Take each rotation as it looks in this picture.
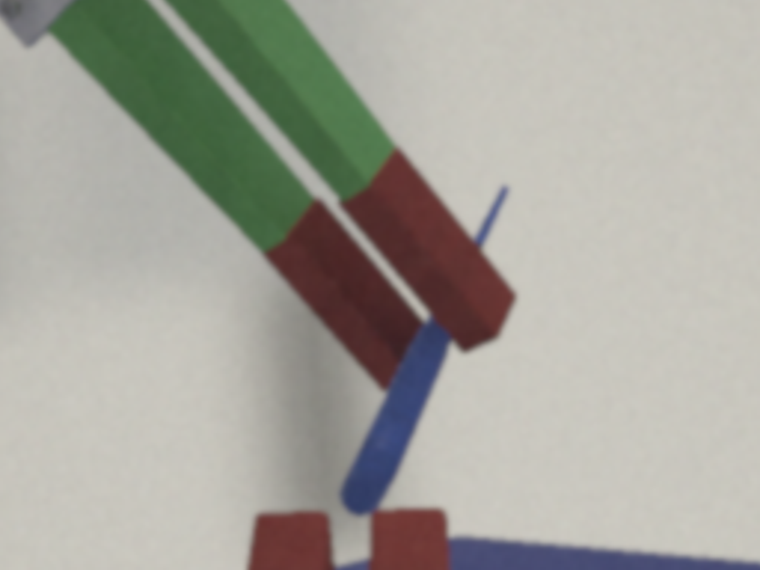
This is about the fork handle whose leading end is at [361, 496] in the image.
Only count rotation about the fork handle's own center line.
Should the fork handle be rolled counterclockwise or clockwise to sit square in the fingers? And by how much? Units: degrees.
29 degrees clockwise
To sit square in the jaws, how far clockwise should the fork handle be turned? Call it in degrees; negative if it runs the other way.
29
